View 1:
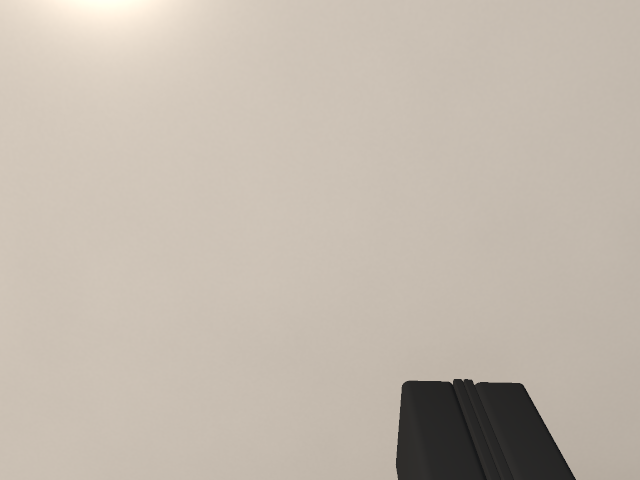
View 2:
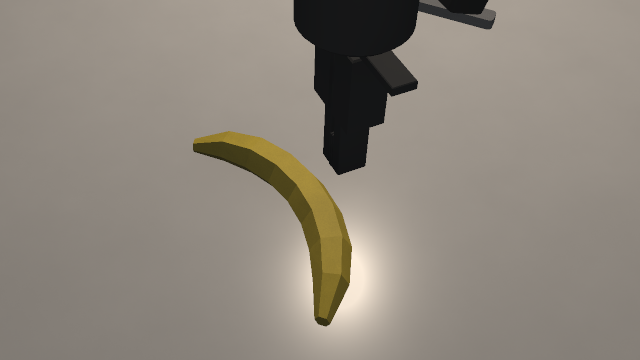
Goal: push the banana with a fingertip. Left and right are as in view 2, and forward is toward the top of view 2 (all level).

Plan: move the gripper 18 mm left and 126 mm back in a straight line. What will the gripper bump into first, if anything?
The banana
